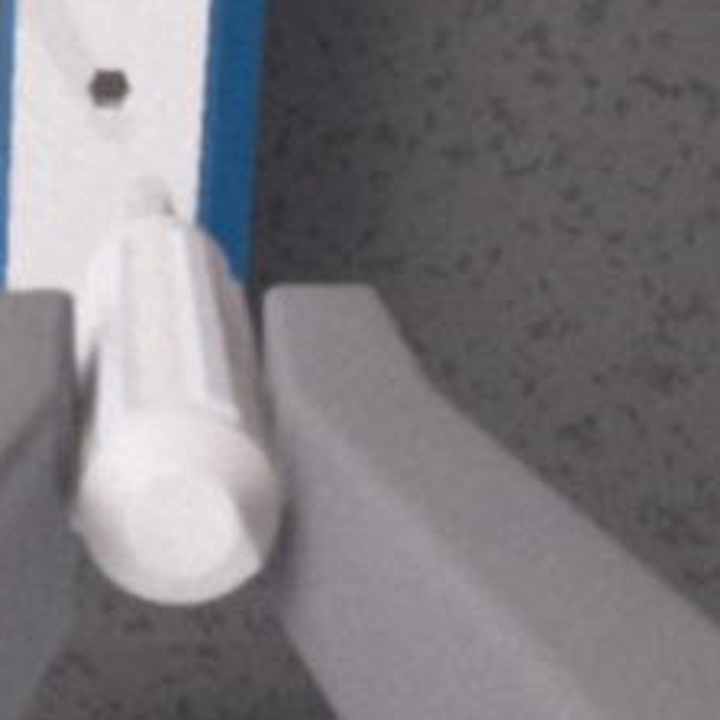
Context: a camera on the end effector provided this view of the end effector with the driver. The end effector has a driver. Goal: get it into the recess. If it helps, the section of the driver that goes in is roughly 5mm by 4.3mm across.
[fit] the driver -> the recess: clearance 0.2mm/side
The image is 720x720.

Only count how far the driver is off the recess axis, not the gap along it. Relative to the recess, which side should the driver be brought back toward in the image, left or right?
Left
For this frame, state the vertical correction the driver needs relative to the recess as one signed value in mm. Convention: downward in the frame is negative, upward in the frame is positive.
+10.4 mm
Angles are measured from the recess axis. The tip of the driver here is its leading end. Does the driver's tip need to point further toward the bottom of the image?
No
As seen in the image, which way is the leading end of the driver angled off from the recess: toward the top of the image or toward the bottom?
bottom
